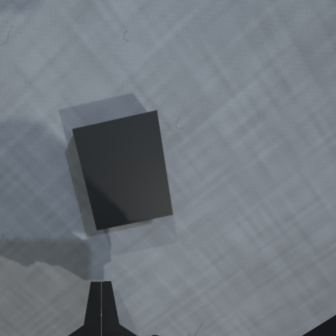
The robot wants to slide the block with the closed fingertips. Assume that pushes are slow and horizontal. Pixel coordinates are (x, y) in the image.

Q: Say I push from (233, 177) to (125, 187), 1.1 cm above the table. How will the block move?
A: It slides, and turns clockwise by about 30° (seen from above).
